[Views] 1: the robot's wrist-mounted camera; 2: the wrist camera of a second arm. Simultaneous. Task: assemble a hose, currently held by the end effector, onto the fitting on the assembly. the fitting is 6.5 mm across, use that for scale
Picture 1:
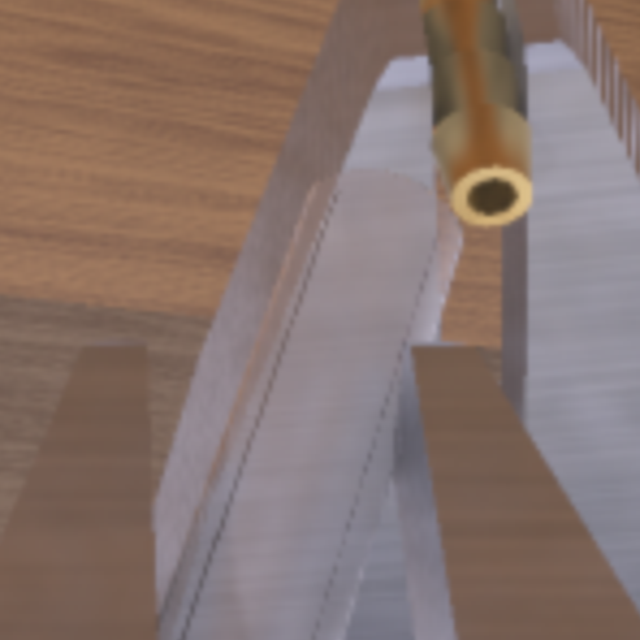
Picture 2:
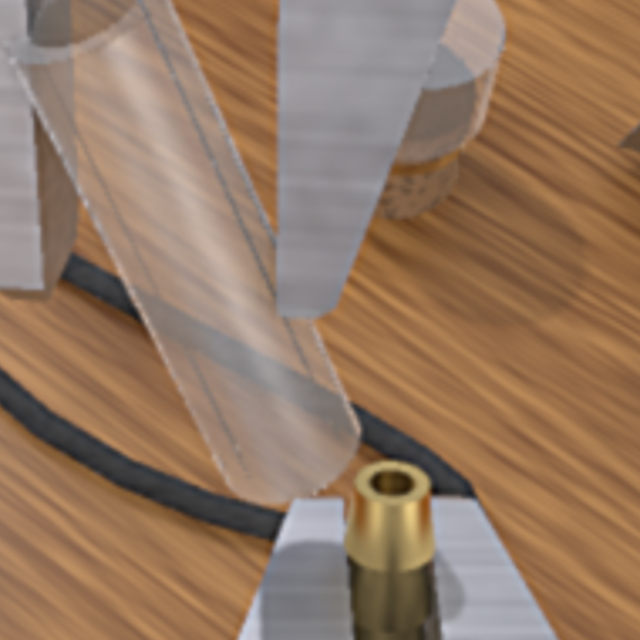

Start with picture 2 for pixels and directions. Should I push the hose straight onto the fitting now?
No. Swing the hose's back end 20° right and 8° away from the camera, pivoting on its leading end. Shift the hose 6.8 mm right. Then slide it straight on.
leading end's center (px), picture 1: (385, 218)
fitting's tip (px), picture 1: (492, 197)
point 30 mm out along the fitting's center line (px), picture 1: (568, 589)
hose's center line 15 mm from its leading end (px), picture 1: (320, 415)
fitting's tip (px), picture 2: (392, 483)
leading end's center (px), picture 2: (292, 454)
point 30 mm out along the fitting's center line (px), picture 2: (410, 79)
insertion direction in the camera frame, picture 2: [0.01, 0.87, 0.49]
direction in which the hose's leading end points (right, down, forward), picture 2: [0.36, 0.75, 0.55]
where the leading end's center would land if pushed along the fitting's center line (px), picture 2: (292, 476)
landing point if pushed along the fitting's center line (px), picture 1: (382, 197)
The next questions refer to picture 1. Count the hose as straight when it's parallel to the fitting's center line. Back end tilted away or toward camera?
away
